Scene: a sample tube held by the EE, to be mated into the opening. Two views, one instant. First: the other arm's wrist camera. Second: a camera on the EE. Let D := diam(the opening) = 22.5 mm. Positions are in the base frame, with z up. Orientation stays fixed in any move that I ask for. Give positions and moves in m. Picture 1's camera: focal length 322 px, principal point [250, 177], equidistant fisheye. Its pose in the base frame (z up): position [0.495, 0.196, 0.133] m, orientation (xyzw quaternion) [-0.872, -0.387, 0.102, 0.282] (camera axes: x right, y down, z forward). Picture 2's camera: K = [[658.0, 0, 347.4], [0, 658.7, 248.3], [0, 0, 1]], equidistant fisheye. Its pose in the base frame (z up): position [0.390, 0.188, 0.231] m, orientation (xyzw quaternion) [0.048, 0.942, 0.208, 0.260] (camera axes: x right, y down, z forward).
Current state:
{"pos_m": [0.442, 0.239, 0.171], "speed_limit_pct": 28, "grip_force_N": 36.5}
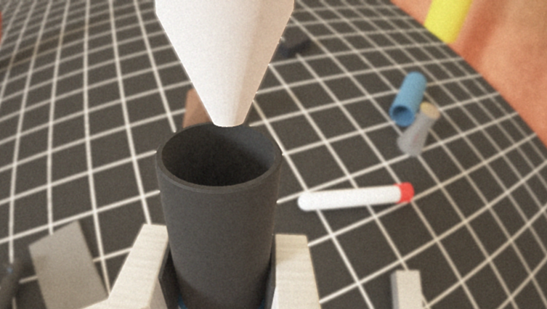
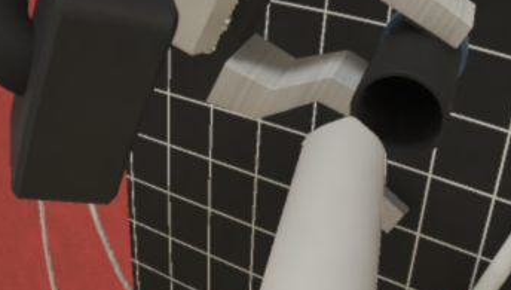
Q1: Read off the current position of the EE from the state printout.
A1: [0.442, 0.239, 0.171]

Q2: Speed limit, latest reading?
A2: 28%
